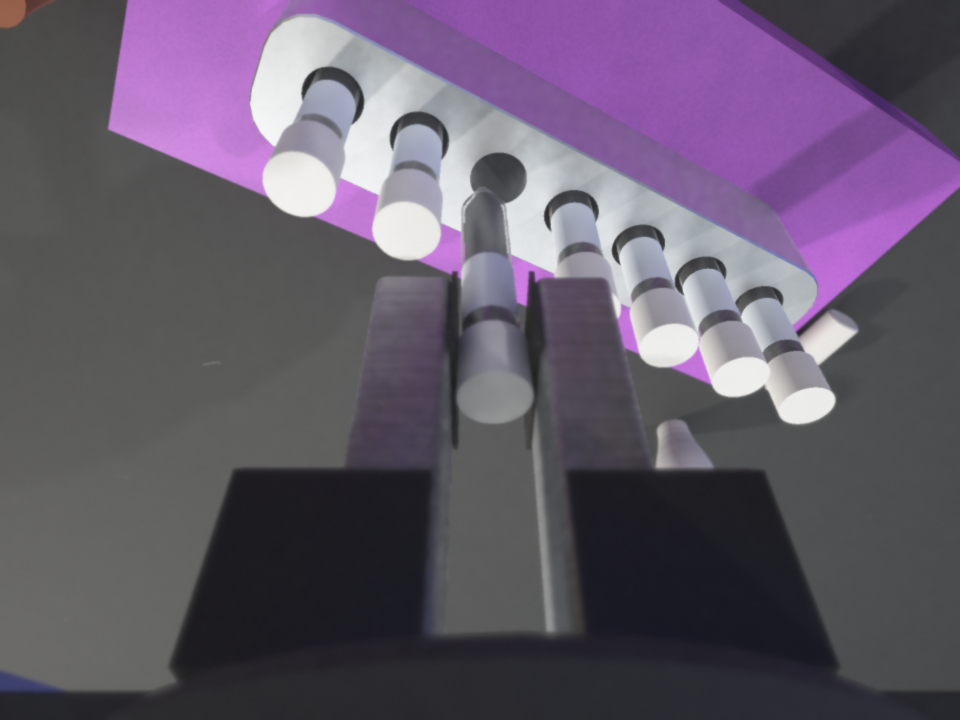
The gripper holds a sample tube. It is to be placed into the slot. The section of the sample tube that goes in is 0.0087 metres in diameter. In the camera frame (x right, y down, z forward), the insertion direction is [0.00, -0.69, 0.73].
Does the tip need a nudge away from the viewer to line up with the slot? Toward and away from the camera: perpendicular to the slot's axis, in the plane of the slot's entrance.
no
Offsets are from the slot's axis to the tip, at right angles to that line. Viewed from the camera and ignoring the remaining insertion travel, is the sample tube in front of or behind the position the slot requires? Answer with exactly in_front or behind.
behind
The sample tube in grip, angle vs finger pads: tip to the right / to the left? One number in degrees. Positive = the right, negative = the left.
-1
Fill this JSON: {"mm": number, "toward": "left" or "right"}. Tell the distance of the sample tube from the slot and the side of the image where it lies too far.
{"mm": 3.2, "toward": "left"}
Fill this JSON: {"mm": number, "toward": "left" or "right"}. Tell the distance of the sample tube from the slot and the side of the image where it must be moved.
{"mm": 3.2, "toward": "right"}
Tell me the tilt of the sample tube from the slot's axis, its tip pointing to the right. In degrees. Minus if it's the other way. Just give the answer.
-1
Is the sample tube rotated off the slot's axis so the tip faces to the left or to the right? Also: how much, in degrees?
left, 1°
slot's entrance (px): [498, 179]
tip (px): [482, 191]
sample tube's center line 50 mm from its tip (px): [493, 367]
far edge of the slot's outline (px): [499, 204]
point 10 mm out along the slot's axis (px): [499, 205]
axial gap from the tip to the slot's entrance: 1.2 mm
